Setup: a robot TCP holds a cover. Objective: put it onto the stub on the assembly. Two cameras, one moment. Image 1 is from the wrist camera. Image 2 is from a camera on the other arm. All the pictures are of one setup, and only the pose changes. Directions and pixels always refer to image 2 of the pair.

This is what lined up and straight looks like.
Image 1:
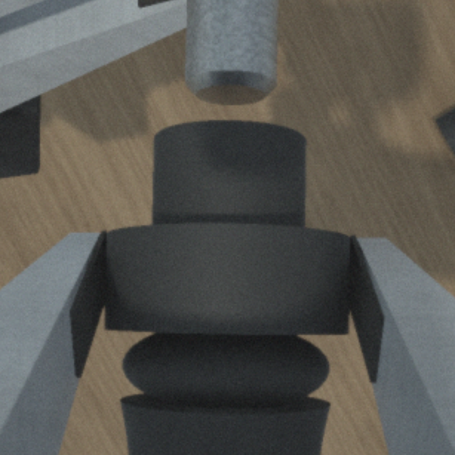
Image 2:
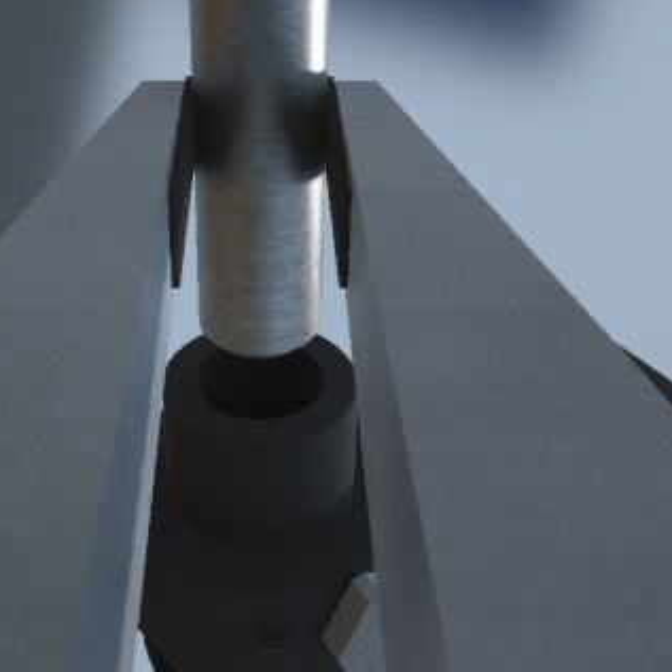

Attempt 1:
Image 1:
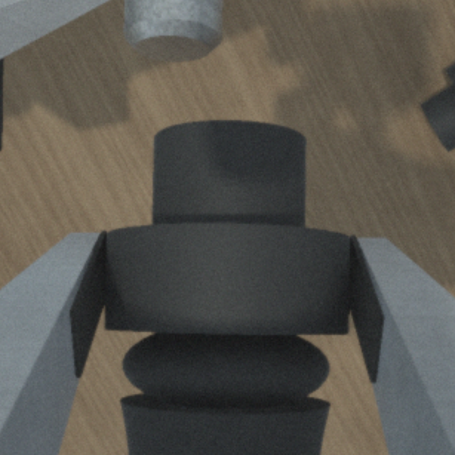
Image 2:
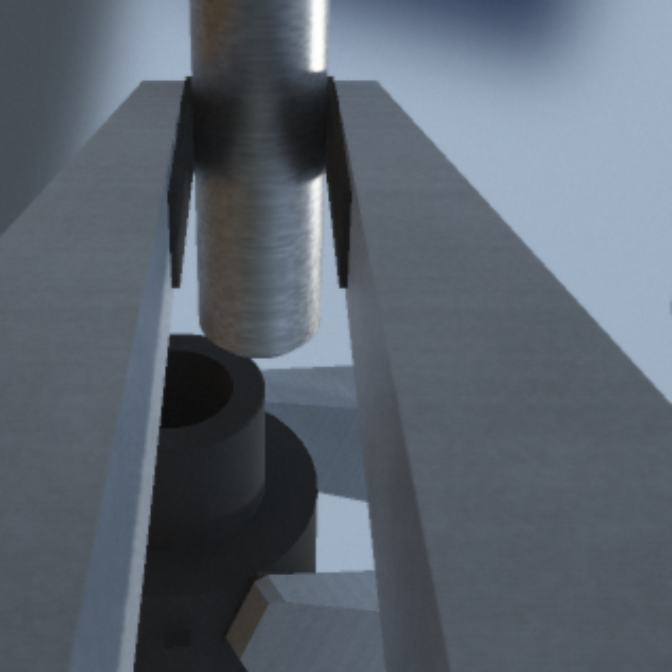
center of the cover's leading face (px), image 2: (171, 387)
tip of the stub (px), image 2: (259, 330)
